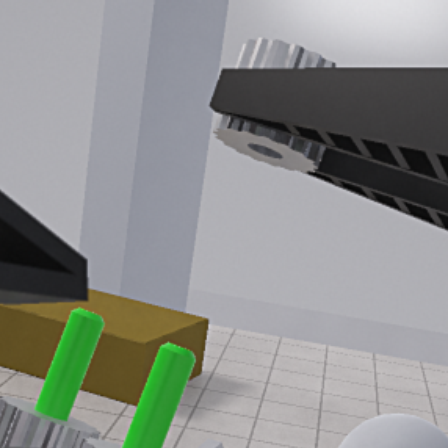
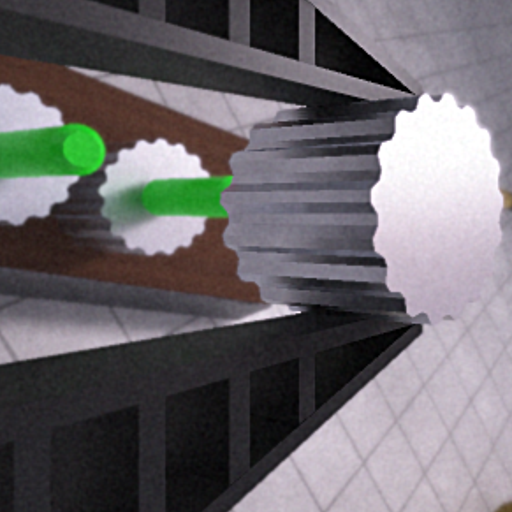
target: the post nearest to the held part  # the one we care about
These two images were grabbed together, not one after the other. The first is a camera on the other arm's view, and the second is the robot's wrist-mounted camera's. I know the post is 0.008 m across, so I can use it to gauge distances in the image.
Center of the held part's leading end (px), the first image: (265, 151)
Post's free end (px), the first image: (180, 347)
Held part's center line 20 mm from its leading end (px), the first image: (295, 64)
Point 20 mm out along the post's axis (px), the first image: (214, 258)
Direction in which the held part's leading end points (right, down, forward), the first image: [-0.33, 0.94, 0.01]
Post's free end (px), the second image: (82, 149)
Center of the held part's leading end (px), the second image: (308, 209)
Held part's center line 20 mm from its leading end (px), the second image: (446, 209)
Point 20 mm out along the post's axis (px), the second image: (159, 143)
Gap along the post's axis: 46.7 mm
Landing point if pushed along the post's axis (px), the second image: (97, 208)
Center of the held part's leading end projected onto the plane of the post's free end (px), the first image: (188, 350)
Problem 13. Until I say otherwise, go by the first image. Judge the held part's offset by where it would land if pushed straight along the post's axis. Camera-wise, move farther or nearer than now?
Nearer
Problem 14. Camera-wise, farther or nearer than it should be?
Farther
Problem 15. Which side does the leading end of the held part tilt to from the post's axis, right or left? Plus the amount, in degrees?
Right, 2°
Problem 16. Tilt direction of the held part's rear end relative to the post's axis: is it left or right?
Left
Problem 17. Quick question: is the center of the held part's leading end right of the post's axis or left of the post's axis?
Right
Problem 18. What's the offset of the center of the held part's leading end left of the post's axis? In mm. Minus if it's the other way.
-1.9
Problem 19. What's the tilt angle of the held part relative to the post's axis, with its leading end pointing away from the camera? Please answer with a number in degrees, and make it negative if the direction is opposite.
-1
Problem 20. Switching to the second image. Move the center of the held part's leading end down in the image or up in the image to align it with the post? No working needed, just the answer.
Up
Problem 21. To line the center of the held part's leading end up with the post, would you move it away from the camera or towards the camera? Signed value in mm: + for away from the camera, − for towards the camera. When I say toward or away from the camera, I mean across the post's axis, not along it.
-1.5
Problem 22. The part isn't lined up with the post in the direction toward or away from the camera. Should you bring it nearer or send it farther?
Nearer
